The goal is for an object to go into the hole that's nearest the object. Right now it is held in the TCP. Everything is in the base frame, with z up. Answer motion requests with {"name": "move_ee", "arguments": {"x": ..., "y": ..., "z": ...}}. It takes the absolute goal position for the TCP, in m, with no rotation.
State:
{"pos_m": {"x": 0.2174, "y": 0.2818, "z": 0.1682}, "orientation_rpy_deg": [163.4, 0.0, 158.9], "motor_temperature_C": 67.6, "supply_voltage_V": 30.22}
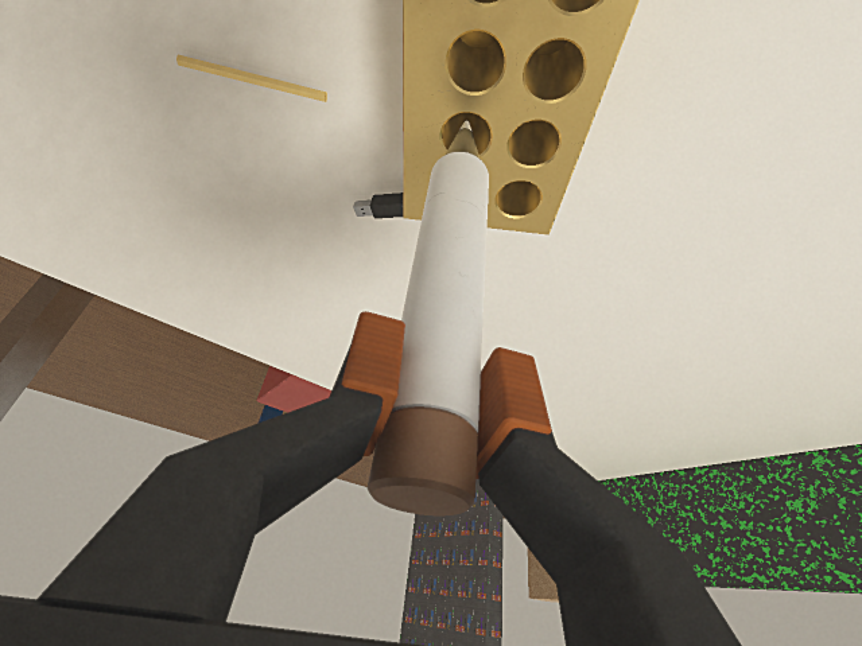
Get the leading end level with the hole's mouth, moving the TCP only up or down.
{"name": "move_ee", "arguments": {"x": 0.2174, "y": 0.2818, "z": 0.1680}}
